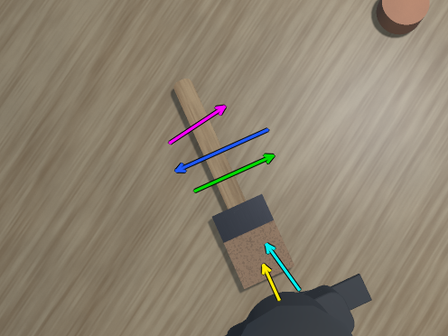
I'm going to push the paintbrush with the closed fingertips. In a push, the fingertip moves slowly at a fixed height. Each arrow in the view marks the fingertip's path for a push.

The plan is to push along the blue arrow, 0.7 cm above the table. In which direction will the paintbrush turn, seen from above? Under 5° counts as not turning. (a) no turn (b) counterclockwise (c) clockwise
b
